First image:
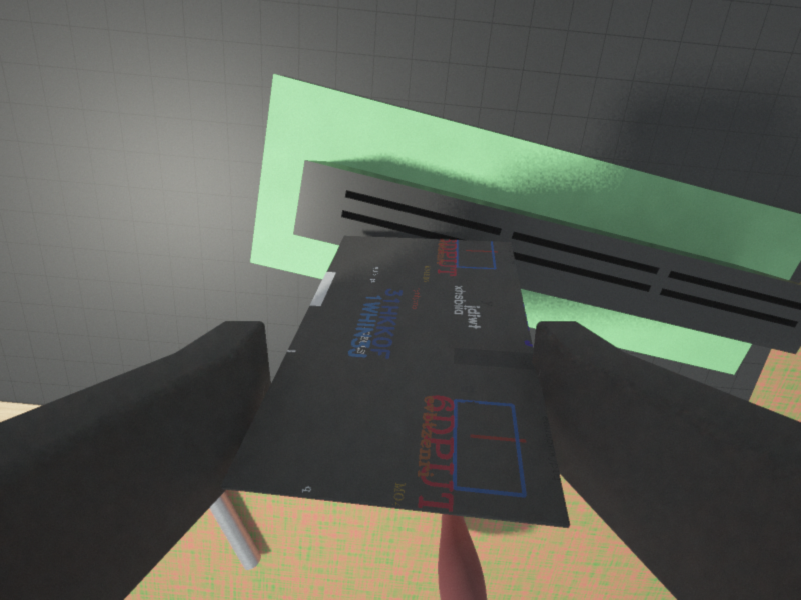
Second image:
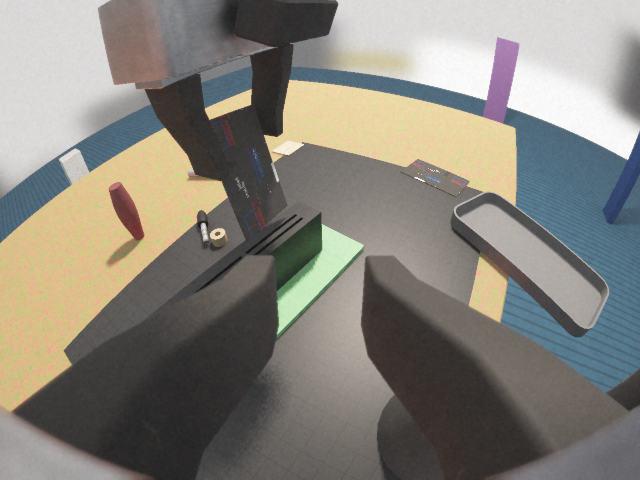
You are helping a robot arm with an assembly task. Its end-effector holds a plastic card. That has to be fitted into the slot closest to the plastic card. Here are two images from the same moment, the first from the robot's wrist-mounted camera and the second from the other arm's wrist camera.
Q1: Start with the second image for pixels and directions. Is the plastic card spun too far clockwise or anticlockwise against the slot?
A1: anticlockwise

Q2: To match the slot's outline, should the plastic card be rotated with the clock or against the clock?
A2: with

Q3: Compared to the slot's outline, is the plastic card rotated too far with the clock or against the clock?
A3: against

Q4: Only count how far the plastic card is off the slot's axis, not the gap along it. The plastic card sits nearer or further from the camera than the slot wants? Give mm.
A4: Nearer, 1.0 mm.

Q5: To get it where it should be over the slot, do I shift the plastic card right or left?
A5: right

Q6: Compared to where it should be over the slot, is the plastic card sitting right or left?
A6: left

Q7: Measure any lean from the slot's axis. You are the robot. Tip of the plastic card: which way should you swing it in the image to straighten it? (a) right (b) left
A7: b

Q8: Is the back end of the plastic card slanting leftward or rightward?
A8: It slants leftward.

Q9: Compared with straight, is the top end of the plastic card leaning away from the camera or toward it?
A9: Away

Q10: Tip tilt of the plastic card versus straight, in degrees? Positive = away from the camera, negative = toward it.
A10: -17°

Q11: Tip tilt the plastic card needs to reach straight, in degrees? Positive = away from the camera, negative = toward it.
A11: +17°
